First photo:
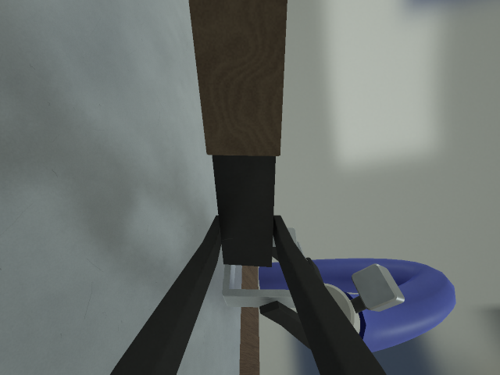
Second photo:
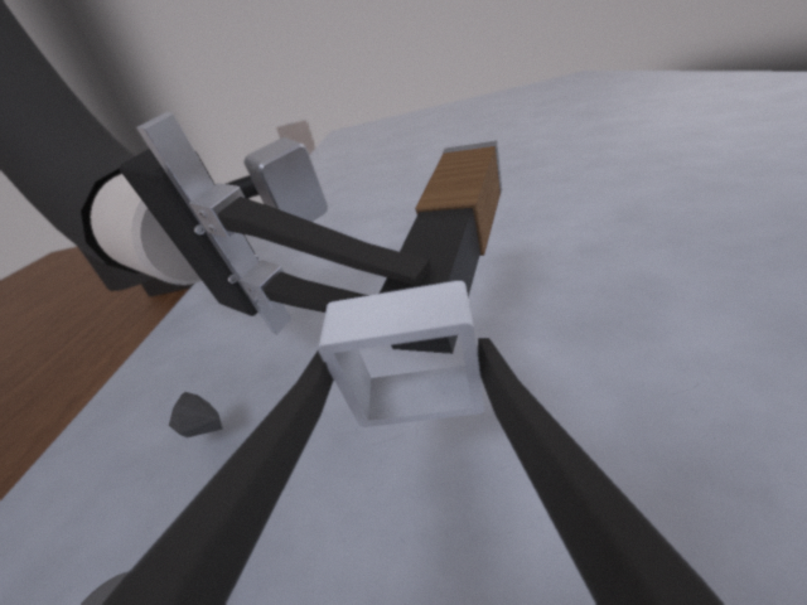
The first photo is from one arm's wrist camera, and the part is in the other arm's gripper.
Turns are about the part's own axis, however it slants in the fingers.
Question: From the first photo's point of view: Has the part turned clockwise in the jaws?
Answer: yes
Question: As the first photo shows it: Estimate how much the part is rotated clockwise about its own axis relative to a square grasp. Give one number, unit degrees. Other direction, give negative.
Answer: 12
